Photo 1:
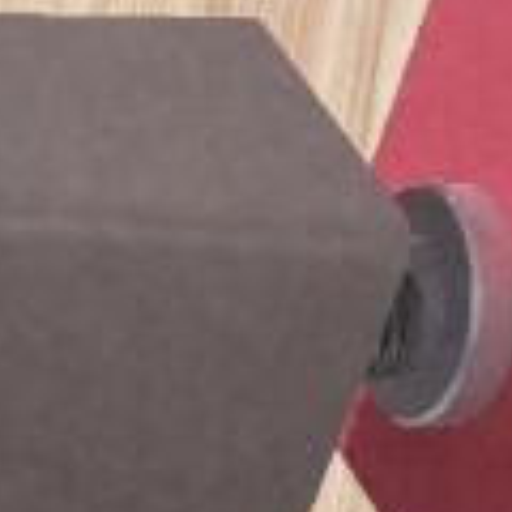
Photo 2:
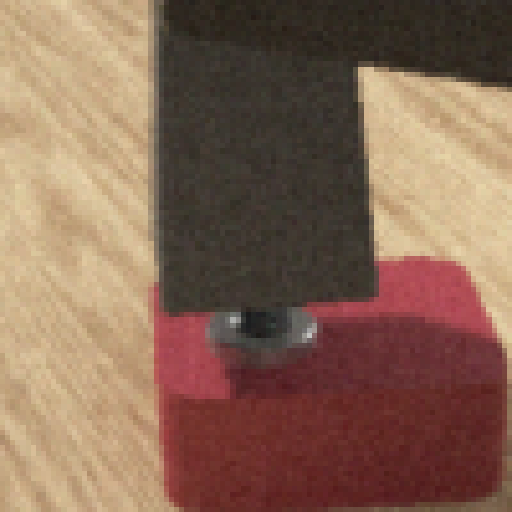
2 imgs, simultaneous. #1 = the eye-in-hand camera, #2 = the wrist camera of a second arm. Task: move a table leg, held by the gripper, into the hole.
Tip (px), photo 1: [399, 324]
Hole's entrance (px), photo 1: [408, 303]
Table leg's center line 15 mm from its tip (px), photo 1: [196, 307]
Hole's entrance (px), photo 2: [261, 323]
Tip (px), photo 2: [264, 326]
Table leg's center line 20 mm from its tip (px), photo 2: [258, 207]
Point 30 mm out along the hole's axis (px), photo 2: [258, 142]
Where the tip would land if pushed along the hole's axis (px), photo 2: [264, 328]
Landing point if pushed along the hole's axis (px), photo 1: [403, 324]
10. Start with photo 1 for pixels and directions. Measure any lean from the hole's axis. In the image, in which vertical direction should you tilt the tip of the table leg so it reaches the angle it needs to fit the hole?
Up
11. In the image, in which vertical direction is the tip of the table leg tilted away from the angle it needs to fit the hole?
Down
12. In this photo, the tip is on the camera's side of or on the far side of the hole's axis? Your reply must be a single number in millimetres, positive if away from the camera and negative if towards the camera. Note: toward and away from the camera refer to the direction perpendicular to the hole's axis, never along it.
+0.5
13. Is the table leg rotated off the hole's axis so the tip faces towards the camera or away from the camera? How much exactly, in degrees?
1° towards
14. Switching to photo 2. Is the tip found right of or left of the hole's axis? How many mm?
0.5 mm right
